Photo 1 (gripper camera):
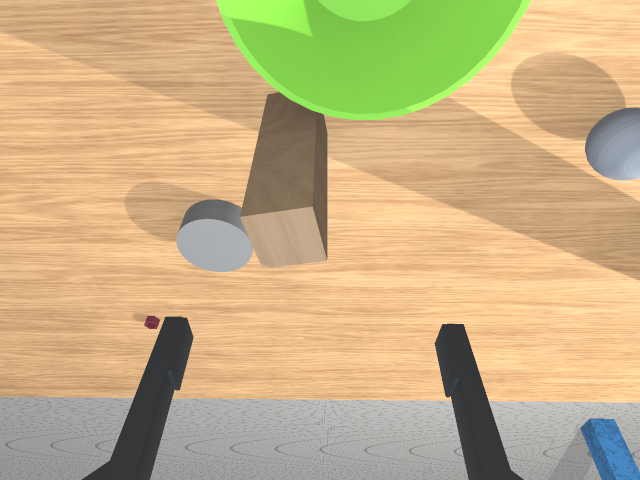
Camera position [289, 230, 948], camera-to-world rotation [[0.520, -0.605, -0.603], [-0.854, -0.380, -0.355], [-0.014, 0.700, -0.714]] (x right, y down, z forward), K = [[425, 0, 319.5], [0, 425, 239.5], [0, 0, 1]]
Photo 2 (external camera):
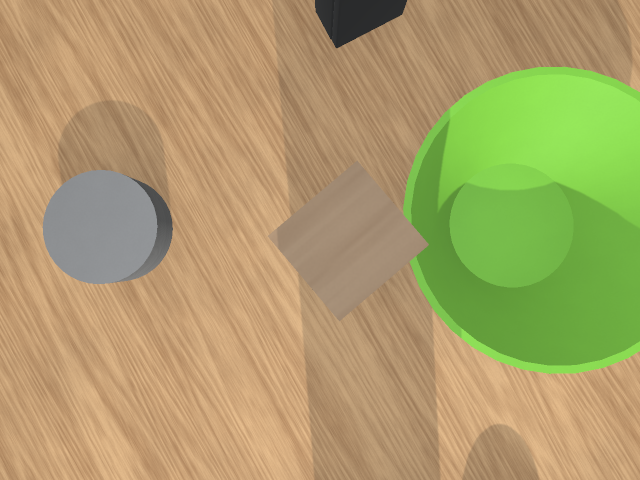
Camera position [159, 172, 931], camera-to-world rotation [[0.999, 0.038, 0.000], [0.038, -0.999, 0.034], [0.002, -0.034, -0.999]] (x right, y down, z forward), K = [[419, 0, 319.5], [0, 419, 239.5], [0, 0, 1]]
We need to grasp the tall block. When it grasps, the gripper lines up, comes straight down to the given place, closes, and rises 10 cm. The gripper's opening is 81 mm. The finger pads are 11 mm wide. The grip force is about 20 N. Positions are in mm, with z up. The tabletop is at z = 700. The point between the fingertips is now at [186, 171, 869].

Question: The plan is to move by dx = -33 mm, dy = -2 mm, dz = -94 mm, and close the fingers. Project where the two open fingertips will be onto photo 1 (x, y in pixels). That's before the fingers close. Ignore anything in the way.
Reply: [213, 208] and [365, 213]

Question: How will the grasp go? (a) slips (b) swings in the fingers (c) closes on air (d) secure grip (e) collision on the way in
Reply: d
